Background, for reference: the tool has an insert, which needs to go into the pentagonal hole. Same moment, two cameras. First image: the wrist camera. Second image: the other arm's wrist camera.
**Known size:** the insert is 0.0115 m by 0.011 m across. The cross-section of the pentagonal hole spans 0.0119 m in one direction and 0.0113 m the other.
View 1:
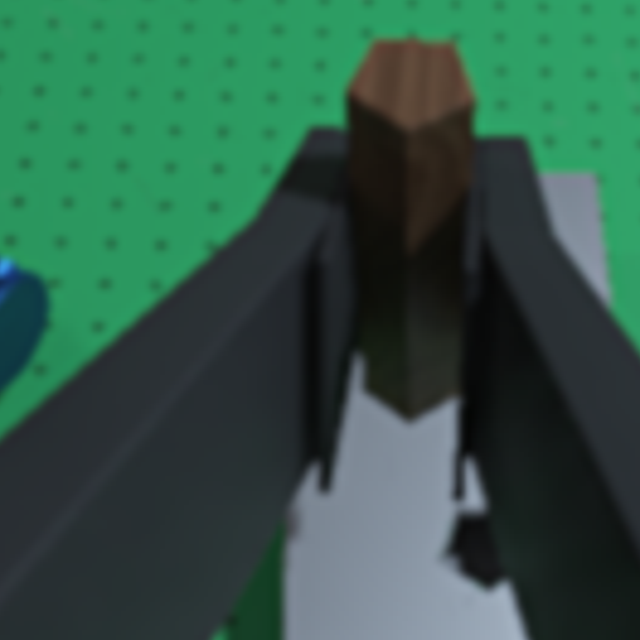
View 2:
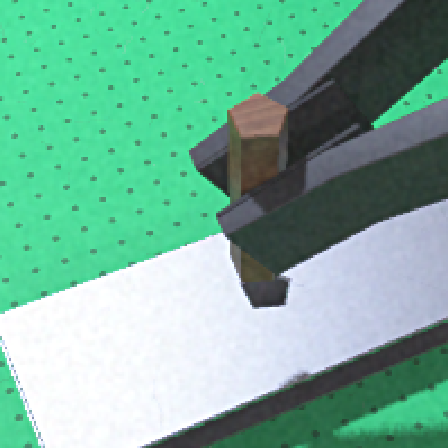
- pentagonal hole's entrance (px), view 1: (486, 545)
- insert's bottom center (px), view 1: (412, 381)
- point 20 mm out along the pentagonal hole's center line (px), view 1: (498, 480)
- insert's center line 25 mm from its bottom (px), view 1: (412, 256)
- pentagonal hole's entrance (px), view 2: (266, 288)
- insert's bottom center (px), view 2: (256, 263)
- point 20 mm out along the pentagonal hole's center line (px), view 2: (268, 241)
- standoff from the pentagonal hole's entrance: 30 mm
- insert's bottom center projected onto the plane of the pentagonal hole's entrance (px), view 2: (254, 333)
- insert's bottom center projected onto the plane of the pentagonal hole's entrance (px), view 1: (406, 489)
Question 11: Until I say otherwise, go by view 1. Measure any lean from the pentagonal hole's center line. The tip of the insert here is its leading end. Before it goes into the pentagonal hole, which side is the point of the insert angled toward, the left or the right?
It's angled toward the right.
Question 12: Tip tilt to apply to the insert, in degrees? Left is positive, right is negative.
+2°
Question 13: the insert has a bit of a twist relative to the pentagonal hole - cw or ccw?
cw
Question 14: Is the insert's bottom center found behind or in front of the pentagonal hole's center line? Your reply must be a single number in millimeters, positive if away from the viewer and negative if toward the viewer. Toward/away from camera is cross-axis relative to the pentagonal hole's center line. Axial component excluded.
+7
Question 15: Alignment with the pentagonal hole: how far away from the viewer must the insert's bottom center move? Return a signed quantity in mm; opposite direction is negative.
-7
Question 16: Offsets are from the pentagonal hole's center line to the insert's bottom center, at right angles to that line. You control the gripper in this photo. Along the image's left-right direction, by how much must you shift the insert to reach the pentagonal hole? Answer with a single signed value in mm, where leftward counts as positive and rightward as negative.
-12 mm
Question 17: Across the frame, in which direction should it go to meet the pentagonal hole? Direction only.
right
